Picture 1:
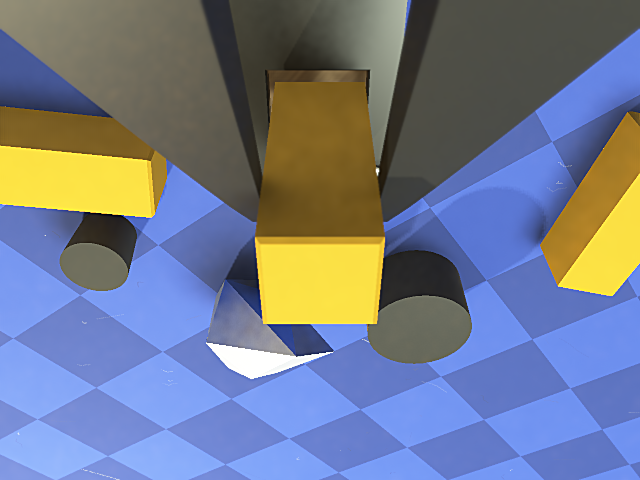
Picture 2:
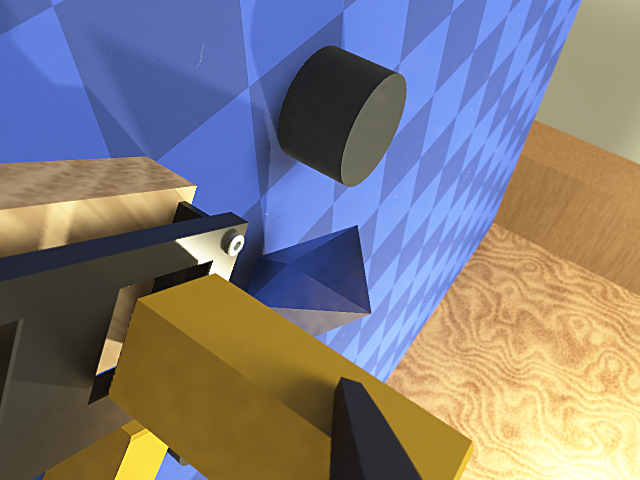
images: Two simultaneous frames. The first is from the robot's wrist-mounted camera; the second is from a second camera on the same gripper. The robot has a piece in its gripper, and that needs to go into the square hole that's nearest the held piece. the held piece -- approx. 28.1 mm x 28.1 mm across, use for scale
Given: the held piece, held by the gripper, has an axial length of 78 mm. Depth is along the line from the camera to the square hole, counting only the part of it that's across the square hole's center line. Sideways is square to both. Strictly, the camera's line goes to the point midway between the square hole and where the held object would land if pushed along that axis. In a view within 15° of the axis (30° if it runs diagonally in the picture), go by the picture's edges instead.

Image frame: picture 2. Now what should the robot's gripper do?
It's lined up and straight, so slide it straight in.
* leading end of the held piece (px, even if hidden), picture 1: (319, 120)
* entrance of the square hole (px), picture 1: (317, 116)
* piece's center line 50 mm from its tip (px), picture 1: (319, 213)
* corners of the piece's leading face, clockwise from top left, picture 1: (279, 83), (360, 83), (357, 153), (282, 153)
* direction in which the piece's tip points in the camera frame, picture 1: [0.00, -0.65, 0.76]
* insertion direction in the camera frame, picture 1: [0.00, -0.65, 0.76]
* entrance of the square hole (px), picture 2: (154, 328)
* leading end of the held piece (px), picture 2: (161, 329)
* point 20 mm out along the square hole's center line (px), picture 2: (214, 371)
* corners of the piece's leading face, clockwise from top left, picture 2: (136, 299), (207, 275), (181, 353), (109, 388)
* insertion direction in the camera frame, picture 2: [-0.82, -0.47, 0.34]
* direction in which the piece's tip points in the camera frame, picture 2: [-0.81, -0.47, 0.34]
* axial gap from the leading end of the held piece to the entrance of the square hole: 1.8 mm
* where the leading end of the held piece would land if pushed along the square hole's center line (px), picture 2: (155, 325)
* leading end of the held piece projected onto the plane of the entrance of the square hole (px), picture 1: (319, 117)
